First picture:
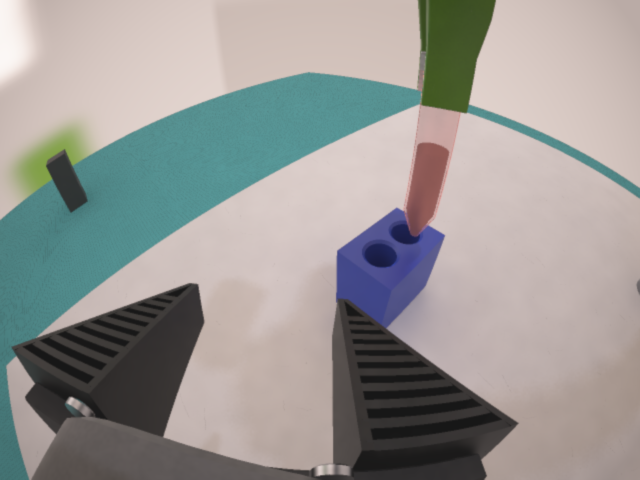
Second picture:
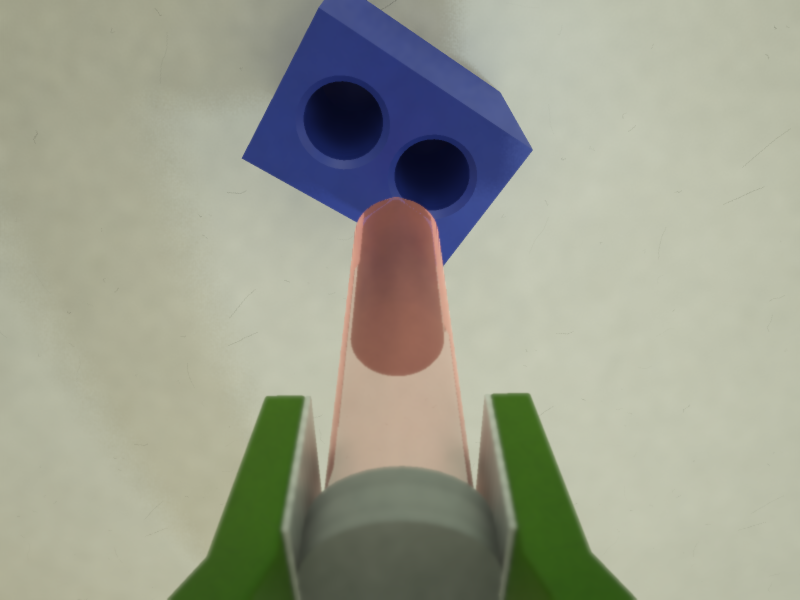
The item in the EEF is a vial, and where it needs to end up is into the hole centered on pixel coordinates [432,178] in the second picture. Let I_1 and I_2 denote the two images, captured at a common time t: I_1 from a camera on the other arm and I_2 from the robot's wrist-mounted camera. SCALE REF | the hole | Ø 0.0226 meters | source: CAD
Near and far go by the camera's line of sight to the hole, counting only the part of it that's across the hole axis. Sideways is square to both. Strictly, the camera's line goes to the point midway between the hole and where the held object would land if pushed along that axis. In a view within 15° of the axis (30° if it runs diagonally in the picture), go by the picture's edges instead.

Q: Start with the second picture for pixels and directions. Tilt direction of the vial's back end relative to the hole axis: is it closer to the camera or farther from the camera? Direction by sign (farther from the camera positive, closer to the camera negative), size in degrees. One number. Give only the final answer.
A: 0

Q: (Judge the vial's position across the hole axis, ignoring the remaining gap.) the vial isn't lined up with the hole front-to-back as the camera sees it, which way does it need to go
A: forward, toward the camera

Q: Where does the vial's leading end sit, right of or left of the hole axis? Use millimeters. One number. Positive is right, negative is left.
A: -11
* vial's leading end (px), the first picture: (414, 233)
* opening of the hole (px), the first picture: (406, 231)
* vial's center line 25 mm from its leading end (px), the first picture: (421, 205)
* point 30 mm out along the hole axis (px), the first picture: (413, 199)
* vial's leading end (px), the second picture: (396, 205)
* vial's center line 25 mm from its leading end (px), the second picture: (396, 246)
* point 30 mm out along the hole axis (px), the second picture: (438, 223)
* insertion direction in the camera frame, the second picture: [-0.01, -0.55, 0.84]
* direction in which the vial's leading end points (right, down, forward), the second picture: [-0.01, -0.55, 0.84]
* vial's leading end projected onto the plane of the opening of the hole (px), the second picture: (396, 193)
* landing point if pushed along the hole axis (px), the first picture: (411, 242)
